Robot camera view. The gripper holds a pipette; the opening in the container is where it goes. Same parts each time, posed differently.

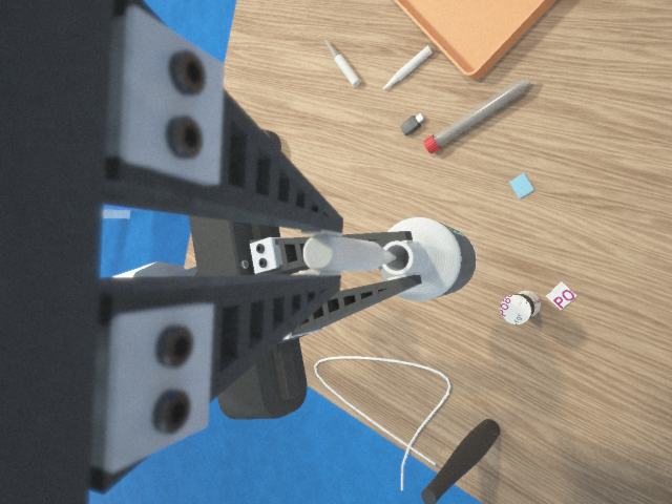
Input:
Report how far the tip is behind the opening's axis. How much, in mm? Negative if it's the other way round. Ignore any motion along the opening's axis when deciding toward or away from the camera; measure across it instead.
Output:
-1.7
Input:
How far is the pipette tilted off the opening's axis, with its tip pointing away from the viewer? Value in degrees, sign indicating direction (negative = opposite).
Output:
0

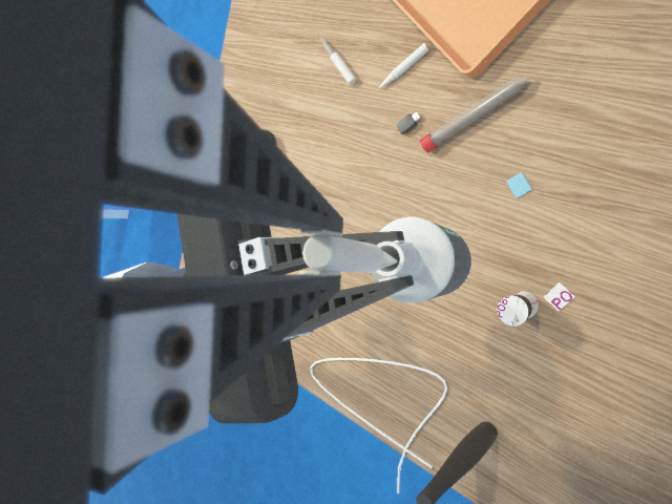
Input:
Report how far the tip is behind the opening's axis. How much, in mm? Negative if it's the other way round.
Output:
-4.0
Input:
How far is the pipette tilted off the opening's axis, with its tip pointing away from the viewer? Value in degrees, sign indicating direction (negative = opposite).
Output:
0

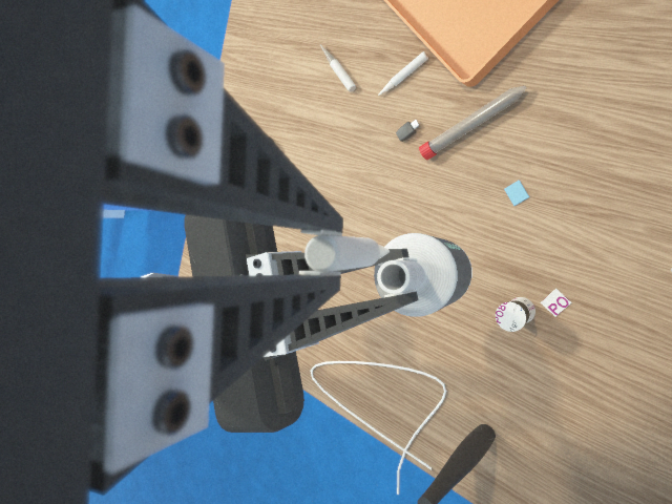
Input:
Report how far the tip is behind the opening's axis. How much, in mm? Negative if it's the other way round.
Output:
-0.4
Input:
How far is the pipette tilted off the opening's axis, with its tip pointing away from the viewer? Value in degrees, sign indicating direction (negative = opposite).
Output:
2

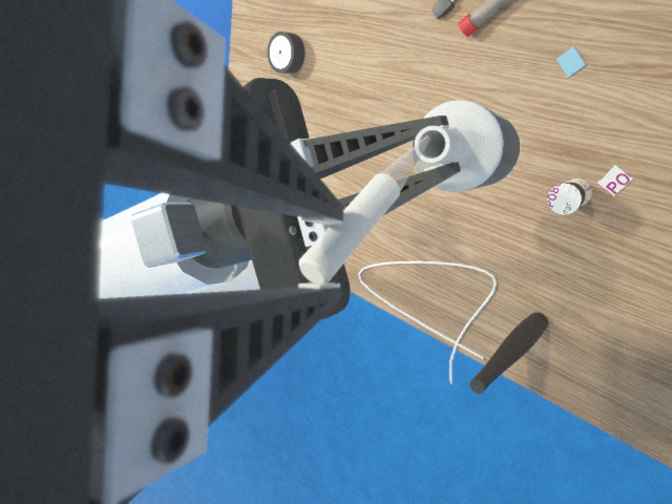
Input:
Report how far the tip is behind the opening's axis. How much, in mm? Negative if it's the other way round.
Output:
-4.2
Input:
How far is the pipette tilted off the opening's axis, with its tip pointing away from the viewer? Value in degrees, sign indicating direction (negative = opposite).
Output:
-7

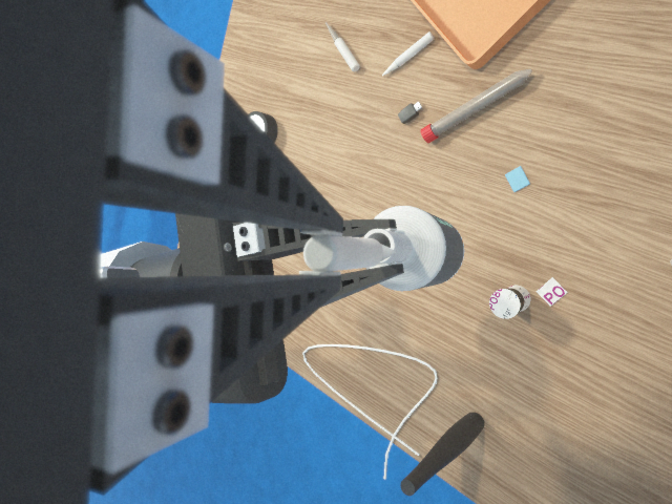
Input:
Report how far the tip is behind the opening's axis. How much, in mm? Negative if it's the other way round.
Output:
-7.6
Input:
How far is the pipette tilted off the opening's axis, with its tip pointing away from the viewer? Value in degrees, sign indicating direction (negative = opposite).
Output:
0

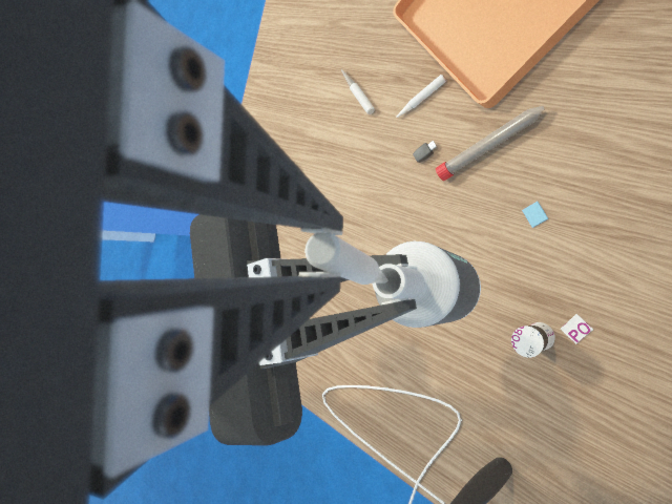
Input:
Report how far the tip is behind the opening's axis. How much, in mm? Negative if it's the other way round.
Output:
0.0
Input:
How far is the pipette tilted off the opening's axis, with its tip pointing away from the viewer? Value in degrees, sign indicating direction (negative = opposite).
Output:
6

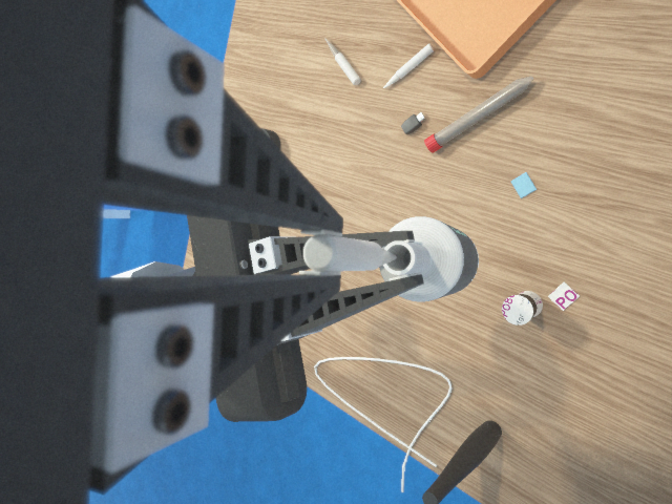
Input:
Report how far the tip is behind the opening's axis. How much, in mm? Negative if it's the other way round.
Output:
0.0
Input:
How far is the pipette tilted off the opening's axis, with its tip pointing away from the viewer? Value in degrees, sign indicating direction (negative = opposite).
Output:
0

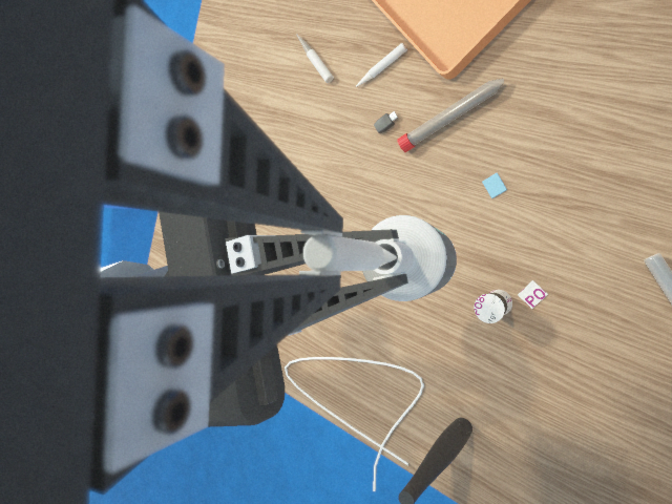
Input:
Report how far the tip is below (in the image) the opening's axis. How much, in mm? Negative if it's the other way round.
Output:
0.3
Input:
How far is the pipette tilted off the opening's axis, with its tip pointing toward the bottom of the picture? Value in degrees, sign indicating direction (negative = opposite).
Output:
0
